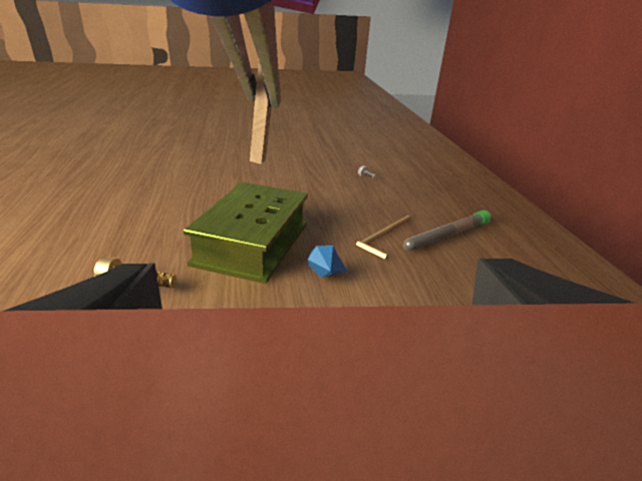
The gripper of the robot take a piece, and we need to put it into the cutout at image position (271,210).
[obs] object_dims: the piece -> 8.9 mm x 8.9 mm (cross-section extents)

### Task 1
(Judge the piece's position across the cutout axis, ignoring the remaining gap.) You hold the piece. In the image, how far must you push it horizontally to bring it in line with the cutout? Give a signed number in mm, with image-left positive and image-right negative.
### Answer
-10.3 mm
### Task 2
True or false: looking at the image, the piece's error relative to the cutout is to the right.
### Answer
False
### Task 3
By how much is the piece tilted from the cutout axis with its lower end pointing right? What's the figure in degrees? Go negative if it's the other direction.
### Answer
-6
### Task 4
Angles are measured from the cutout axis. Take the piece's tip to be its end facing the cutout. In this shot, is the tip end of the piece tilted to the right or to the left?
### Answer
It's tilted to the left.
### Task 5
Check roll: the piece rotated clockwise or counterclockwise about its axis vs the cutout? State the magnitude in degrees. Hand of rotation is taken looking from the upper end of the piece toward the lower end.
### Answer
Hard to tell from this view: somewhere between 14° clockwise and 25° counterclockwise. I'd look again from closer, or from another side.
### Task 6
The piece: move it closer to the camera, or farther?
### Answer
Farther
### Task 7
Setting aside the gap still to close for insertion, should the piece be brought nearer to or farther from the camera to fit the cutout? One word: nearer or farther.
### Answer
farther
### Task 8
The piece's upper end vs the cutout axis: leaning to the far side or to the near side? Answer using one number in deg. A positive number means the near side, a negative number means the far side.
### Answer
2
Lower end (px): [257, 160]
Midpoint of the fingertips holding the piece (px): [264, 101]
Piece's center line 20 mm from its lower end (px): [260, 134]
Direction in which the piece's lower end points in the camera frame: [-0.16, 0.83, 0.54]
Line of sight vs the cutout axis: 64°
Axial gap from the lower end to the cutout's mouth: 44.2 mm
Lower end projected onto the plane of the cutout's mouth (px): [258, 214]
